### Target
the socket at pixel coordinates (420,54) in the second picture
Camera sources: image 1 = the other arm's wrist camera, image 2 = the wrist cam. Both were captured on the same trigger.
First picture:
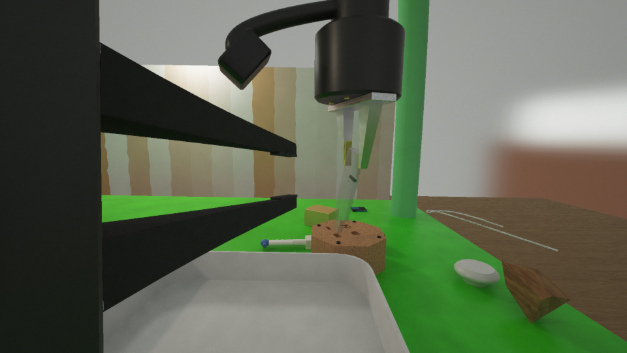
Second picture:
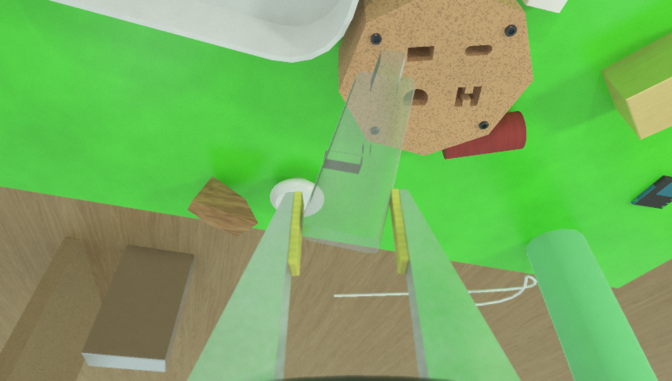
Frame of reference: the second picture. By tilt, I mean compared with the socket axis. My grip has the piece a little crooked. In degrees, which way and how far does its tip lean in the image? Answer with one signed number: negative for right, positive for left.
-15°

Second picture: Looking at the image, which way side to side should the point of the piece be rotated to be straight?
Left

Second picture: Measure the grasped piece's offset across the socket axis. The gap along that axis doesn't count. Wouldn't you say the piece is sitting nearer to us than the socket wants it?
Yes

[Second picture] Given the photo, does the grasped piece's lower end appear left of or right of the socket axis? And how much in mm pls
11.1 mm left

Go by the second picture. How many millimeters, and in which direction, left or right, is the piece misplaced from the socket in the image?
11.1 mm, left

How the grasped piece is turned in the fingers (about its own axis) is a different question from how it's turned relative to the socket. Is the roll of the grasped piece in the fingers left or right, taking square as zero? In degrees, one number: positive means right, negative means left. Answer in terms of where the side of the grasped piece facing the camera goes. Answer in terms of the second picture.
0
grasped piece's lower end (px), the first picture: [338, 230]
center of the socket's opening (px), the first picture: [337, 235]
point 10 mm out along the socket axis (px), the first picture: [337, 227]
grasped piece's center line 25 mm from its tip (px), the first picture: [342, 210]
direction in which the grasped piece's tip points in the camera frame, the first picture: [-0.15, 0.92, 0.36]
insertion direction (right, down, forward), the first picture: [-0.02, 0.99, 0.14]
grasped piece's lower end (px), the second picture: [393, 56]
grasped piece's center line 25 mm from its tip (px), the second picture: [381, 94]
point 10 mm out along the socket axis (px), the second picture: [423, 66]
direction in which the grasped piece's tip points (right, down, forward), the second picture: [0.26, -0.77, 0.59]
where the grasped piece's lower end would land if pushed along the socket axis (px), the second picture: [390, 42]
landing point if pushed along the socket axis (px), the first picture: [337, 240]

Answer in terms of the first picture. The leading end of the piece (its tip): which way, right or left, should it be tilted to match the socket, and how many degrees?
Right, 9°

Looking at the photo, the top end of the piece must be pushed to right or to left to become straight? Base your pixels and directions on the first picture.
left

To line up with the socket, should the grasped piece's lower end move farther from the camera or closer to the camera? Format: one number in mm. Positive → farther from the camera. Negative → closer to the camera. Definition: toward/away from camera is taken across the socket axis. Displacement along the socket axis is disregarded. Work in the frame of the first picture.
14.9

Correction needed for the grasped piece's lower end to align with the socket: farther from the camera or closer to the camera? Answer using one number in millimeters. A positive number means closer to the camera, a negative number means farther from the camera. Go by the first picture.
-14.9
